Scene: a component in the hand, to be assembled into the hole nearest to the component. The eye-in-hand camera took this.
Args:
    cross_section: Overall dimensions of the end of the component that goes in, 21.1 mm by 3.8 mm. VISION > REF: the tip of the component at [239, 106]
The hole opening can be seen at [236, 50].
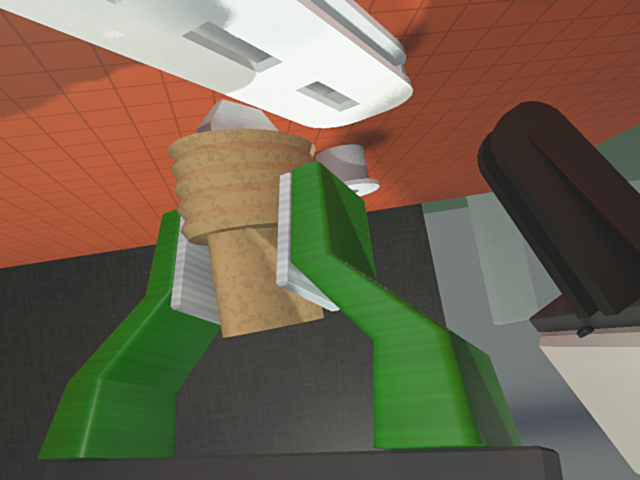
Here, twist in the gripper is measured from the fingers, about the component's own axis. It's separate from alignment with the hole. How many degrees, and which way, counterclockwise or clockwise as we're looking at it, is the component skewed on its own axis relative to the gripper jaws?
6.4 degrees counterclockwise
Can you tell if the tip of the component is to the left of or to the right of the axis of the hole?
Left
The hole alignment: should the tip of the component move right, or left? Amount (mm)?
Right, 1 mm
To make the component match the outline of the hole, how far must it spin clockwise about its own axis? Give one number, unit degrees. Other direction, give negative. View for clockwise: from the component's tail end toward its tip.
+6.4
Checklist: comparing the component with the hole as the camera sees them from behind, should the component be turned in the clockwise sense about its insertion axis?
Yes
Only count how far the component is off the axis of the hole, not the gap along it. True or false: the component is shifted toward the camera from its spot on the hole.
False
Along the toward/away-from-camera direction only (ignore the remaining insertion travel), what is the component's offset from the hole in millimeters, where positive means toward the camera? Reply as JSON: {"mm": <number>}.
{"mm": -1}
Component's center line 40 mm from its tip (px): [273, 304]
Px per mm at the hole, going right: 5.0
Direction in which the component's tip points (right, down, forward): [-0.18, -0.98, 0.11]
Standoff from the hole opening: 11 mm
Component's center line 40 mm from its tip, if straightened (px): [273, 304]
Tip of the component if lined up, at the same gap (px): [245, 103]
